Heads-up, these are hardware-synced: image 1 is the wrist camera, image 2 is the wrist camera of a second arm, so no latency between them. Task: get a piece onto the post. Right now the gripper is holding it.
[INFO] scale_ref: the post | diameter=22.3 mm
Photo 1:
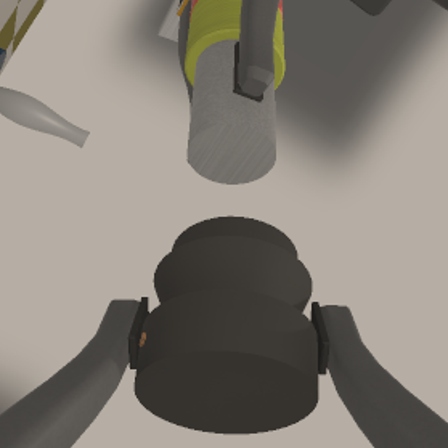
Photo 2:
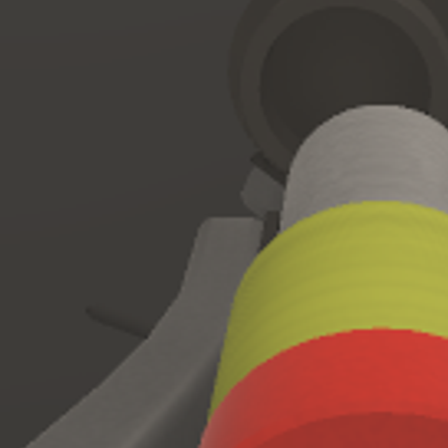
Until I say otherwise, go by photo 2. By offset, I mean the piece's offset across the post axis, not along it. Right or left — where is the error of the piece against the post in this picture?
Left
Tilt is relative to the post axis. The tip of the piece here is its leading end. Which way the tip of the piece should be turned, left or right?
It should be turned to the right.
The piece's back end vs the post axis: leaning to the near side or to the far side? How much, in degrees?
far side, 4°
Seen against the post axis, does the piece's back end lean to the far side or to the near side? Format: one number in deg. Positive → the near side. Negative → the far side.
-4
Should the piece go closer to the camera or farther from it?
Farther
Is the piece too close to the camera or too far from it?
Too close
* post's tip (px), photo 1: (231, 155)
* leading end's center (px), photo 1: (234, 258)
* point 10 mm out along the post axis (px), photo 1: (230, 186)
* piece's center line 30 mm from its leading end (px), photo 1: (227, 372)
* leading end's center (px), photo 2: (344, 91)
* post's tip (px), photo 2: (381, 194)
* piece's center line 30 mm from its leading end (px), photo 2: (365, 43)
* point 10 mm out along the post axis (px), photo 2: (381, 162)
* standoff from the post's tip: 26.7 mm
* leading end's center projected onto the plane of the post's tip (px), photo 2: (338, 163)
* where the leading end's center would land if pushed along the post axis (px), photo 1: (236, 172)
